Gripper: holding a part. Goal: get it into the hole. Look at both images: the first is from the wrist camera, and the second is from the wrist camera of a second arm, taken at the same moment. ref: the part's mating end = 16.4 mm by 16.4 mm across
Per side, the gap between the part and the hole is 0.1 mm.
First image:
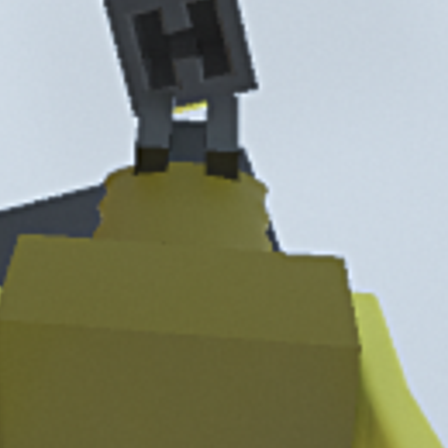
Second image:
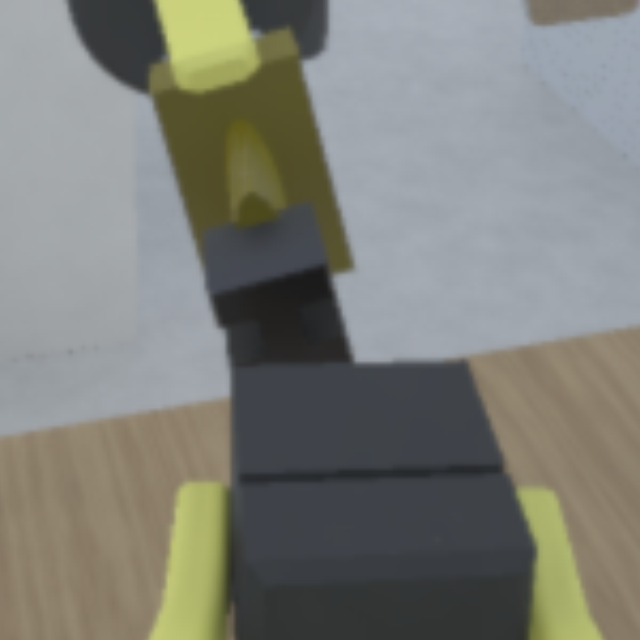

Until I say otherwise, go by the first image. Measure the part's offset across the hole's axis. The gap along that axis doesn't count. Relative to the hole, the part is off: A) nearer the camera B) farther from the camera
B

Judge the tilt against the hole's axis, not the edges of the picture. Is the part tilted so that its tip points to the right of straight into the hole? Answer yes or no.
yes

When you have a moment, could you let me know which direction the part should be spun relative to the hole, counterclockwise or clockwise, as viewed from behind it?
Counterclockwise

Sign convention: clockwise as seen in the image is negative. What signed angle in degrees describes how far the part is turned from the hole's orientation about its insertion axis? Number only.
-15.1
